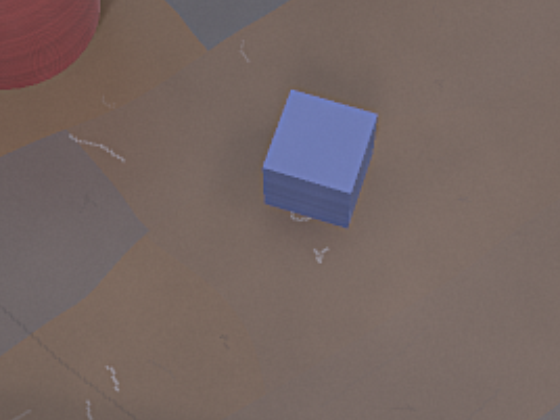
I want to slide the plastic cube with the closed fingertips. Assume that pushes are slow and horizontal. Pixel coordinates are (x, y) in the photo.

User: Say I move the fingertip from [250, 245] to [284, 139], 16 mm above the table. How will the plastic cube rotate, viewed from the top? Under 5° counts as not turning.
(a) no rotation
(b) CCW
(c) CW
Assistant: c
